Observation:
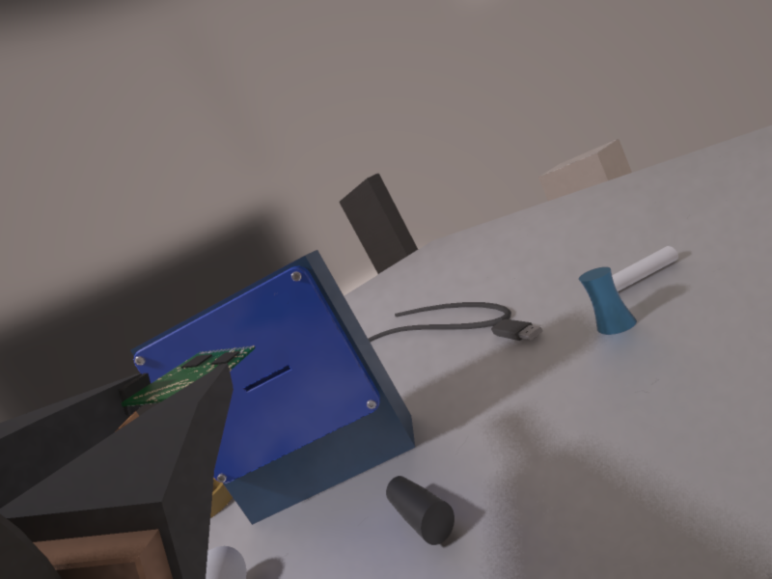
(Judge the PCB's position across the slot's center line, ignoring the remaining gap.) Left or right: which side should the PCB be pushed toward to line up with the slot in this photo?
right
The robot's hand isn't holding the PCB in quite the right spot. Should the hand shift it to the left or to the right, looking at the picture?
It should shift it to the right.
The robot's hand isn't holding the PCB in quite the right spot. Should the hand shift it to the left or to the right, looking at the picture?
It should shift it to the right.
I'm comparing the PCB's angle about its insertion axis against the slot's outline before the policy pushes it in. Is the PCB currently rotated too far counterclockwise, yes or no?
No.
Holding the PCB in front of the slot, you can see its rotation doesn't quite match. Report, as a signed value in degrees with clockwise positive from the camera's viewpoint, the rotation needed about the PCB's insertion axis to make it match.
-21 degrees
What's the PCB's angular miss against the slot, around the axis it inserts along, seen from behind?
21 degrees clockwise
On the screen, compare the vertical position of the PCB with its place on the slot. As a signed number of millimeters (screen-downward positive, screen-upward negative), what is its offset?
-26 mm
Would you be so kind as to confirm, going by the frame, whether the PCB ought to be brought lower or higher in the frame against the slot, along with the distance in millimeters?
Lower, 26 mm
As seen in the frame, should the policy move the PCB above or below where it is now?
Below
